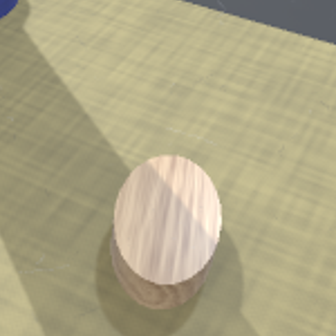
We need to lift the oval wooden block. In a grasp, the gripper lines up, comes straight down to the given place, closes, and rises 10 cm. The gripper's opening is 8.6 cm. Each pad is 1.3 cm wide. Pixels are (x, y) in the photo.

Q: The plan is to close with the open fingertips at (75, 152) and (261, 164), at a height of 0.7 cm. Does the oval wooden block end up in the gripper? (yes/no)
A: no
